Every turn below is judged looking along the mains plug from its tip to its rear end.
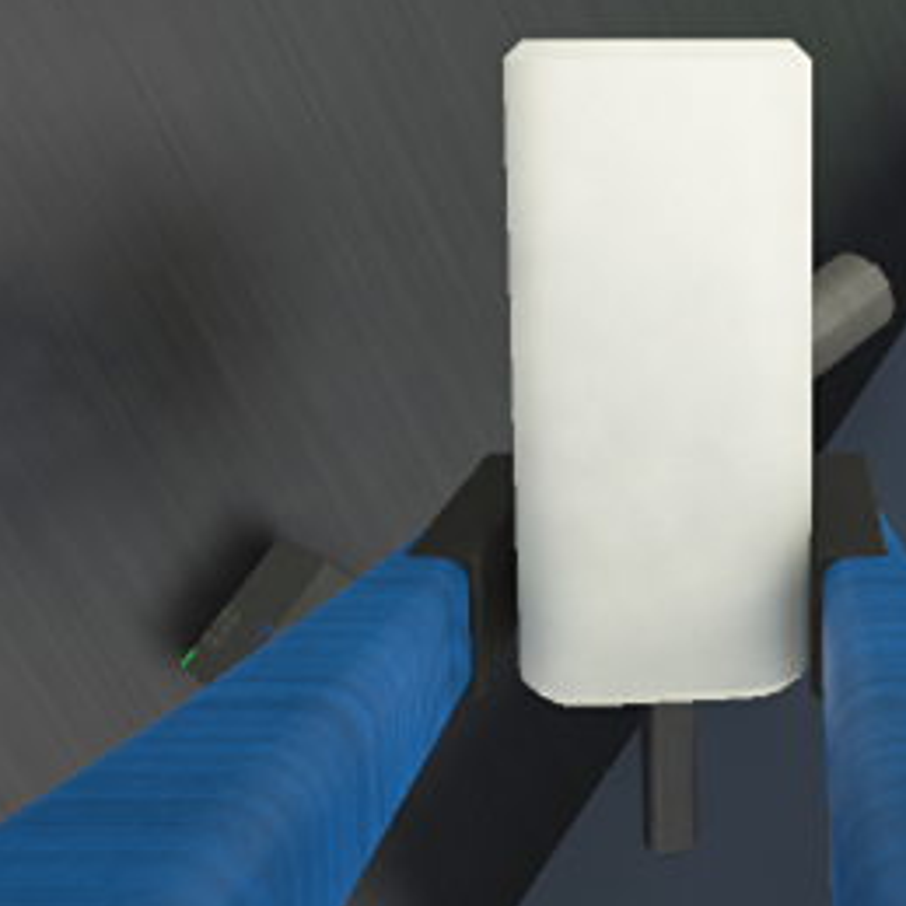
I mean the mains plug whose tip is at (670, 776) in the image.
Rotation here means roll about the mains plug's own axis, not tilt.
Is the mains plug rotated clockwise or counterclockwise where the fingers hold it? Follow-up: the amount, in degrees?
6 deg clockwise
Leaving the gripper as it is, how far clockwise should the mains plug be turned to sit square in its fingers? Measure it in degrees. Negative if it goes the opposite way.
-6
